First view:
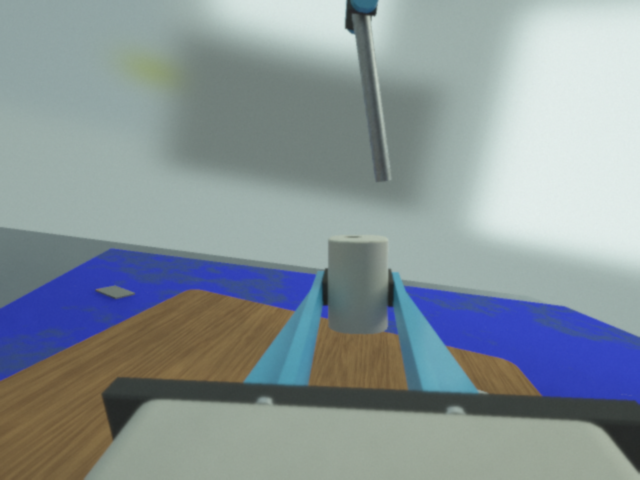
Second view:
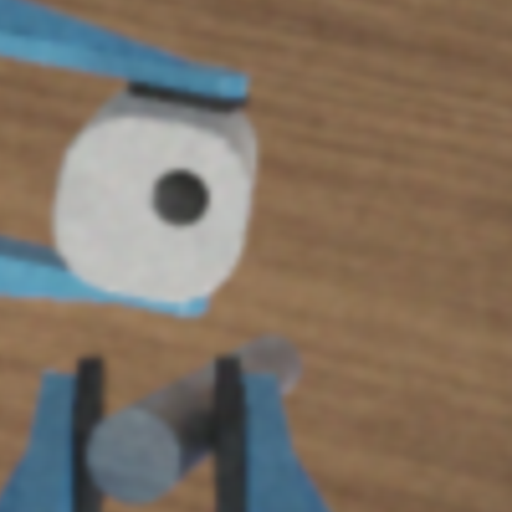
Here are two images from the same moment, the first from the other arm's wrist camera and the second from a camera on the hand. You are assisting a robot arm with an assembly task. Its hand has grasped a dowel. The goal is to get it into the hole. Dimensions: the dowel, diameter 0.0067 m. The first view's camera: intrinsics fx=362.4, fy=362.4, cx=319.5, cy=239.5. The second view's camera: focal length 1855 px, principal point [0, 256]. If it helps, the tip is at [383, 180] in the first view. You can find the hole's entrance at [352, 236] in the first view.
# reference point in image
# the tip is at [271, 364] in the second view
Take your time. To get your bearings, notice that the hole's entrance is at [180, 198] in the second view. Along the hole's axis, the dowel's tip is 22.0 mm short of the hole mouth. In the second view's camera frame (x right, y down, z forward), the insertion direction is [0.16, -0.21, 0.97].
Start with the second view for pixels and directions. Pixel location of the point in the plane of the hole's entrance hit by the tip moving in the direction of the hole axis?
[274, 317]
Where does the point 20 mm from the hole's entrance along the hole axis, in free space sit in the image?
[168, 230]
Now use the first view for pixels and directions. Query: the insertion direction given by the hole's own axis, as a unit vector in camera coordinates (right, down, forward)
[0.01, 0.99, 0.11]
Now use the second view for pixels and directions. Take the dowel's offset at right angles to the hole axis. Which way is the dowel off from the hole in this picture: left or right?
right
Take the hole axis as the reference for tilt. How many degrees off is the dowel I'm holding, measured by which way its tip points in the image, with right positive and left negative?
7°
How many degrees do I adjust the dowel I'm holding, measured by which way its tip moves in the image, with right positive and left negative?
-7°
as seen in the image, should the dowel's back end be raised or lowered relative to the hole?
it should be lowered.
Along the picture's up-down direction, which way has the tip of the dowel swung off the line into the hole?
Downward
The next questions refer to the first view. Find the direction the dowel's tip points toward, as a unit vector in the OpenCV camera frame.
[0.17, 0.96, 0.23]
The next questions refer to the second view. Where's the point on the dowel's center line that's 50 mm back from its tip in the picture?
[195, 415]
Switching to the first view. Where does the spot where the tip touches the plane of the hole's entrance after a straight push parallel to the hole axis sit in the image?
[382, 233]
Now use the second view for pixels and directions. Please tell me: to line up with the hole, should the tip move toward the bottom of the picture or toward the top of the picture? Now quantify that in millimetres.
up, 14.4 mm
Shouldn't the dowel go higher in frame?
Yes
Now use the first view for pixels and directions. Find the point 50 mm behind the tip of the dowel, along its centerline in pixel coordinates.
[365, 50]
